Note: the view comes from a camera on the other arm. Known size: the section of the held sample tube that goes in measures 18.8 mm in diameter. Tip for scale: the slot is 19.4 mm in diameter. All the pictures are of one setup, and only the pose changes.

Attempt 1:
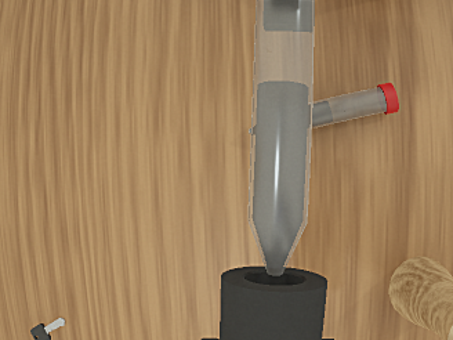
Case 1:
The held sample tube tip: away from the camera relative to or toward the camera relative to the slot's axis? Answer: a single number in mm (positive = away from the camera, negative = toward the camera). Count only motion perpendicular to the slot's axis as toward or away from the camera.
0.0
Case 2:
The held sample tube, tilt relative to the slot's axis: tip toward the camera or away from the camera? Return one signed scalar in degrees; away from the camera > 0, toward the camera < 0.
0
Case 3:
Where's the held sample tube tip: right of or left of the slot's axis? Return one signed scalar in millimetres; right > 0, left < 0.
0.0
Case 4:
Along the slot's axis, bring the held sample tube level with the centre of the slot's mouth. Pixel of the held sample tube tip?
(274, 277)
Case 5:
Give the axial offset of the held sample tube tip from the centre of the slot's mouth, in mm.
1.1

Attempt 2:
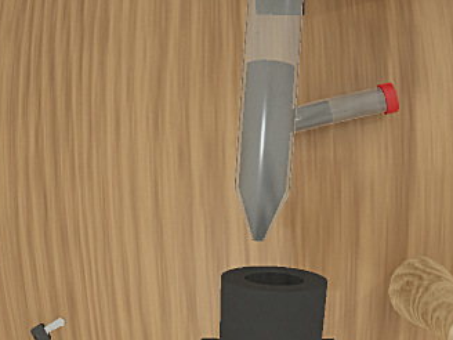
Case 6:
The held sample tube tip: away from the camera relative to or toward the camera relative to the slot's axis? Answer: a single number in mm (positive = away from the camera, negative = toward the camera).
10.3
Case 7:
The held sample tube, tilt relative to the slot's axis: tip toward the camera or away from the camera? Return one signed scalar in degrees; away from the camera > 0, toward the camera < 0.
3
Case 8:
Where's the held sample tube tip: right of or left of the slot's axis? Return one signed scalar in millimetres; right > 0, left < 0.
-6.0
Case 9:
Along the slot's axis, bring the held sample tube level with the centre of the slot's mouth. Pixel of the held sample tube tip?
(256, 269)
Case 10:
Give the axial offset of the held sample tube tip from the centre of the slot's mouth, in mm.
10.4

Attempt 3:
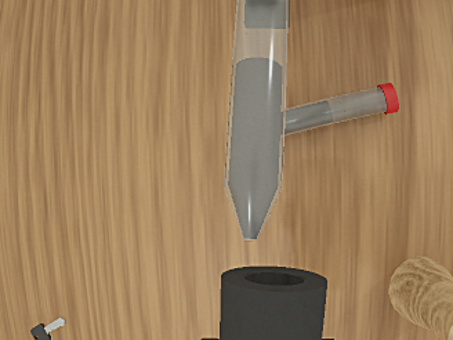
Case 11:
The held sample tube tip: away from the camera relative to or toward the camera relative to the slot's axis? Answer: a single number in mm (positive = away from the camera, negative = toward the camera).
-0.5
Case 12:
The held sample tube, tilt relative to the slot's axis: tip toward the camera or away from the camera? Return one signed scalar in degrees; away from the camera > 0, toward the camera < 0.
-11
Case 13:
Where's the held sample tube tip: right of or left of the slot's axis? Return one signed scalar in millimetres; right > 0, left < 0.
-8.3
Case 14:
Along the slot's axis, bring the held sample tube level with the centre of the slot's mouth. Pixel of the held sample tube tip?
(248, 276)
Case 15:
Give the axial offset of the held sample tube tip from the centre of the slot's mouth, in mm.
11.5

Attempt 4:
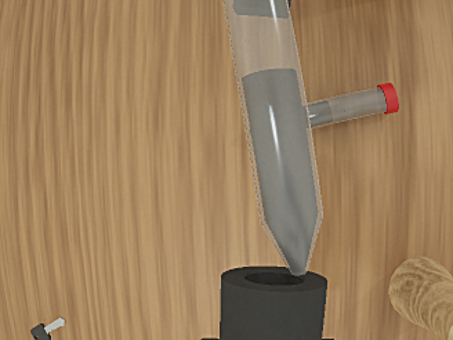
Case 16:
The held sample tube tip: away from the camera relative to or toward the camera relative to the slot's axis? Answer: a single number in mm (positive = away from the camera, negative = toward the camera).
-6.1
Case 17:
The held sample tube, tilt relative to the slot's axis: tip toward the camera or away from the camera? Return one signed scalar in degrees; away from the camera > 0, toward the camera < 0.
4
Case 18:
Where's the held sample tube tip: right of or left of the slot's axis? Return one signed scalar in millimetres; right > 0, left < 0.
7.7
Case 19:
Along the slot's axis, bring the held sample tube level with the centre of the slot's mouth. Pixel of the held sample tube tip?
(298, 283)
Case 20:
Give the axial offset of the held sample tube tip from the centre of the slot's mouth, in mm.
3.3

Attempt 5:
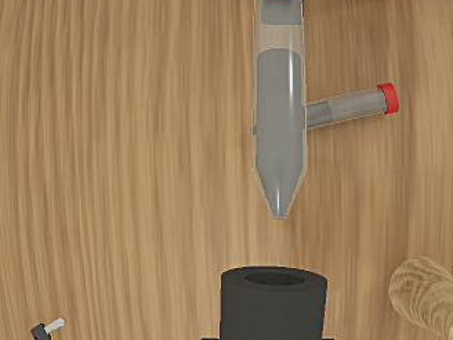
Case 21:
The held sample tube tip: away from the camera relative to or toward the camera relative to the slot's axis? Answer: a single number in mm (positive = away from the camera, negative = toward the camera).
6.6
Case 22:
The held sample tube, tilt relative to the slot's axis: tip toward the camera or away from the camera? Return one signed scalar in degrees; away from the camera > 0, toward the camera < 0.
-13
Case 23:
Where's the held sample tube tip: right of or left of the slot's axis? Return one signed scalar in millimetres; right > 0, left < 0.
0.4
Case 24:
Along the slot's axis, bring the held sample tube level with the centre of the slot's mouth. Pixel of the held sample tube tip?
(276, 272)
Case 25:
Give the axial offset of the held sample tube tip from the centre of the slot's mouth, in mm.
18.4

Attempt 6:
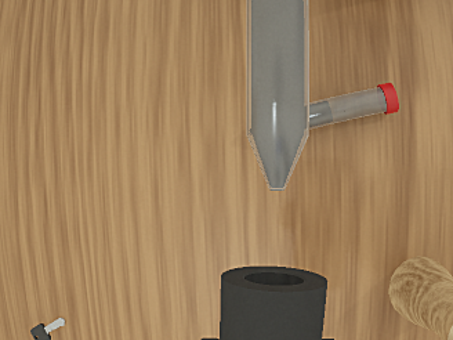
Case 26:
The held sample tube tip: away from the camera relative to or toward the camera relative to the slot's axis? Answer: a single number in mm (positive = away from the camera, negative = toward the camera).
-2.6
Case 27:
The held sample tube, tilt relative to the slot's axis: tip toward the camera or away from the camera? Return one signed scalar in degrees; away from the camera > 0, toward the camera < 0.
4
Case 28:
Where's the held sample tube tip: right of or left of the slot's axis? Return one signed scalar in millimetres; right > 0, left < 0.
-0.7
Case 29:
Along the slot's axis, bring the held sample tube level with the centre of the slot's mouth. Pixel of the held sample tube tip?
(272, 279)
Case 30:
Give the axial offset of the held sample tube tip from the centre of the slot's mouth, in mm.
28.0

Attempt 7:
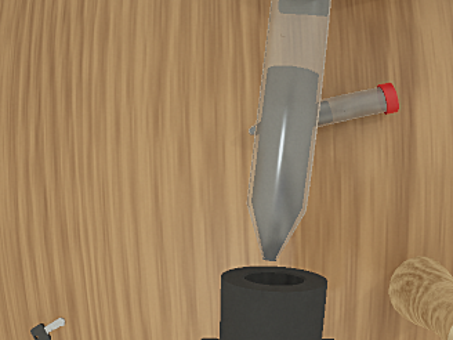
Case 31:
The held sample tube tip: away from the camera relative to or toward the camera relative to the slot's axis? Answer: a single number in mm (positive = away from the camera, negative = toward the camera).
0.2
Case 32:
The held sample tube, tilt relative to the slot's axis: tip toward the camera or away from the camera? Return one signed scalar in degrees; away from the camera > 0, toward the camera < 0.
2
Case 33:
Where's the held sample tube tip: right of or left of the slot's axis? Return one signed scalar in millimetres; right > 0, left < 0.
-1.9
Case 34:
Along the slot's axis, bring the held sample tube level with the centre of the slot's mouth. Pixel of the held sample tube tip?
(268, 276)
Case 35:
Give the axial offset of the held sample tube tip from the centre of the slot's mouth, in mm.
5.8

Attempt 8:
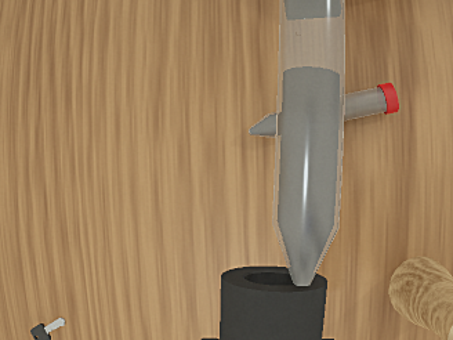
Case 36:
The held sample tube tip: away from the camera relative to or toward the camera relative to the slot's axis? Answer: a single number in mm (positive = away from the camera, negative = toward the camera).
-14.1
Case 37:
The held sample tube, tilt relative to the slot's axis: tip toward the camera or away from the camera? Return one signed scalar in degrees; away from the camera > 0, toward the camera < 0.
-1
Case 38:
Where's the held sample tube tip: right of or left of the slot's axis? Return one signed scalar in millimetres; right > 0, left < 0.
8.4
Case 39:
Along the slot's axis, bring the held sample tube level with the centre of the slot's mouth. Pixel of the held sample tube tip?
(301, 290)
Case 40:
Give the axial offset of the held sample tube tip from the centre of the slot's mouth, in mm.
1.9
